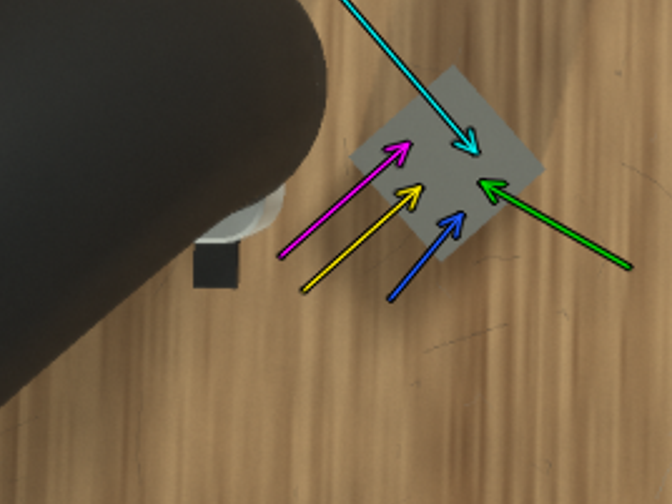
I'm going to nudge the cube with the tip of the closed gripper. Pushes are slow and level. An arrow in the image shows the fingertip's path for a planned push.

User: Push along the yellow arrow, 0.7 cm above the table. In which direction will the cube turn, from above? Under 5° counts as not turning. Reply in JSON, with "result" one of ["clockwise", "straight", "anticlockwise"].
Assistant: {"result": "straight"}
